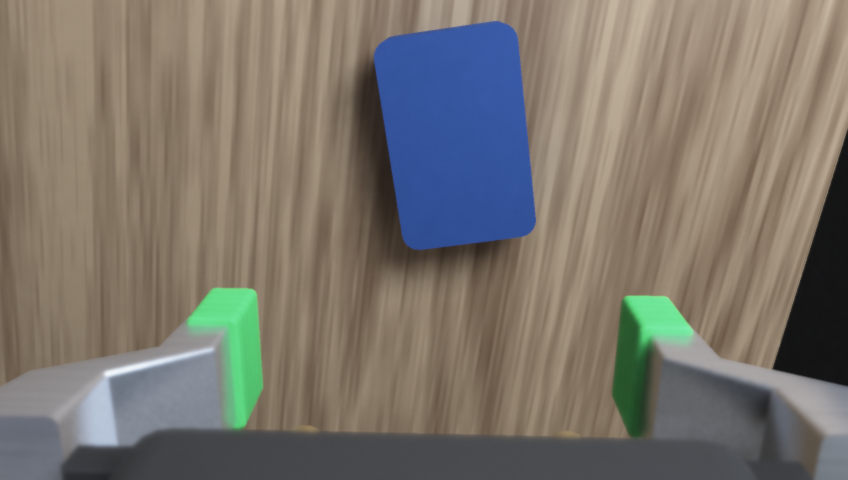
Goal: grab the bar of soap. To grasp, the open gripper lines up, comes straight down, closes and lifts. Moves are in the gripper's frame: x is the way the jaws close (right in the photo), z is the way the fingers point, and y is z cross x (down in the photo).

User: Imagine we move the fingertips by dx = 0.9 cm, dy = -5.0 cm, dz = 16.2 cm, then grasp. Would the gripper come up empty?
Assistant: No
